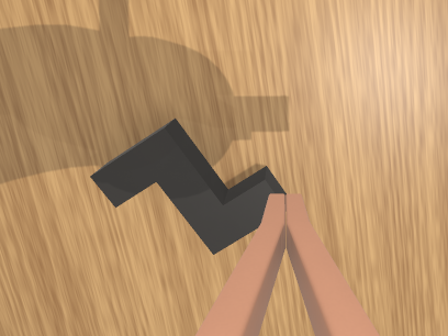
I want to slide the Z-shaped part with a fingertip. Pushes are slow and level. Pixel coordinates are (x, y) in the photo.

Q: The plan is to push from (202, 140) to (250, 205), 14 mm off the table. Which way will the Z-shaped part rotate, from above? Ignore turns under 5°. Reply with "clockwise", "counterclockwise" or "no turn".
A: clockwise
